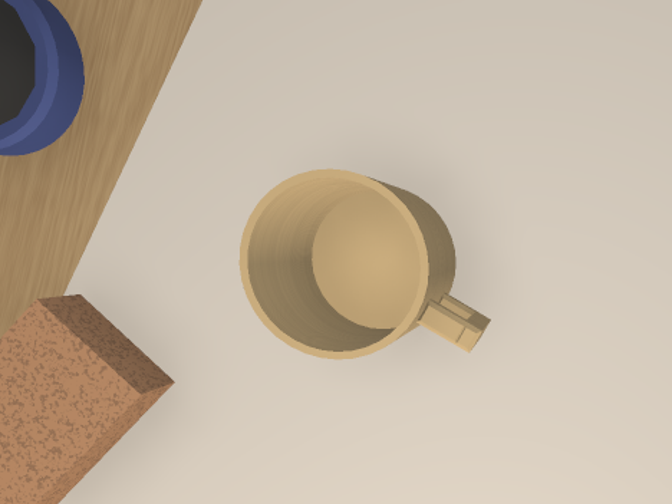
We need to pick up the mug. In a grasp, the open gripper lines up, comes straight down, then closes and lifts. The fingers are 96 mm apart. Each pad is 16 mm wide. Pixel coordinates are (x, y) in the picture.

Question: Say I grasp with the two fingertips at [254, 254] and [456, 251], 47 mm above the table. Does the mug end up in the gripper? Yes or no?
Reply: Yes
